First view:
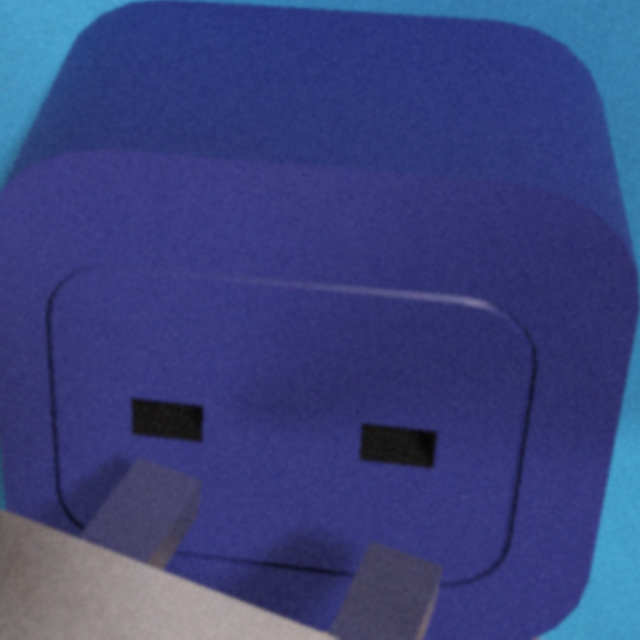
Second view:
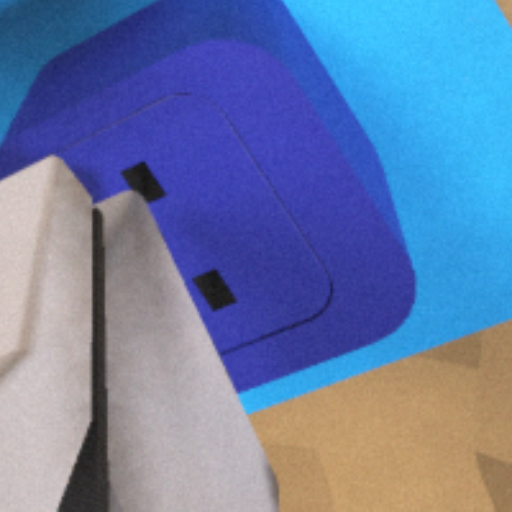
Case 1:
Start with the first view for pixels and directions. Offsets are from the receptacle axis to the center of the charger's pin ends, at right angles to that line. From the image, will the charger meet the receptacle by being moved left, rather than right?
Yes

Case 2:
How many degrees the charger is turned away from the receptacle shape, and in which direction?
4° clockwise

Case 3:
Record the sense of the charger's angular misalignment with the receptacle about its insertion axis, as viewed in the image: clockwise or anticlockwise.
clockwise

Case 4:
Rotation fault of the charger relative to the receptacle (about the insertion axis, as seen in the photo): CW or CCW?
CW

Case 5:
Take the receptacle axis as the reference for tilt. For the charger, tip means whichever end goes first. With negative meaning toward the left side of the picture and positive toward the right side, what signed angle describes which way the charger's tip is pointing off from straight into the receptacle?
+15°

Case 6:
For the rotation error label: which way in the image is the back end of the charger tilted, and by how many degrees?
Left, 15°

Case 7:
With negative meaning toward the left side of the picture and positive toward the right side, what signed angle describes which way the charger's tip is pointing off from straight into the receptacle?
+15°

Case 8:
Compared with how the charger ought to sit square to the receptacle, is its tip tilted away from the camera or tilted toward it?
Away from the camera
